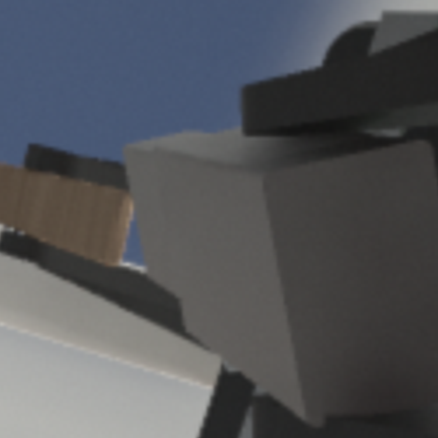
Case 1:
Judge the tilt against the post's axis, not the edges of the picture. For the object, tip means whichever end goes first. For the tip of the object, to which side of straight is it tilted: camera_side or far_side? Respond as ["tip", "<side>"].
["tip", "far_side"]
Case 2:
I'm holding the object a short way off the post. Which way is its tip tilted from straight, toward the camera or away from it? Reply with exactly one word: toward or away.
away
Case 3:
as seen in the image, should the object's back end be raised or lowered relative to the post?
it should be raised.
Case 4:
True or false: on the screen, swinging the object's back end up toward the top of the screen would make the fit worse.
False
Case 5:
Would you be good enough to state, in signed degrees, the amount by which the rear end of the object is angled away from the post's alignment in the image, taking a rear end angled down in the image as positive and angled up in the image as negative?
+3°
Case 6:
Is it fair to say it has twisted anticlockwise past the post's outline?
Yes
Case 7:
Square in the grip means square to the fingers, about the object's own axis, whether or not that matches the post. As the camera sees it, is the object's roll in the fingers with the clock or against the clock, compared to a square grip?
against the clock
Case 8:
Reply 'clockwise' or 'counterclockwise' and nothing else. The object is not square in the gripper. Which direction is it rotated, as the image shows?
counterclockwise
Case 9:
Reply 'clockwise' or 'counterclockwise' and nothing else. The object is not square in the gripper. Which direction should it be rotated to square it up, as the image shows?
clockwise
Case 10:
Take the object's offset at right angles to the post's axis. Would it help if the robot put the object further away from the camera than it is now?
Yes
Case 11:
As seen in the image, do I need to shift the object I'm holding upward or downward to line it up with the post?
downward
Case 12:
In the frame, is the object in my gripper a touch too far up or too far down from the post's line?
up
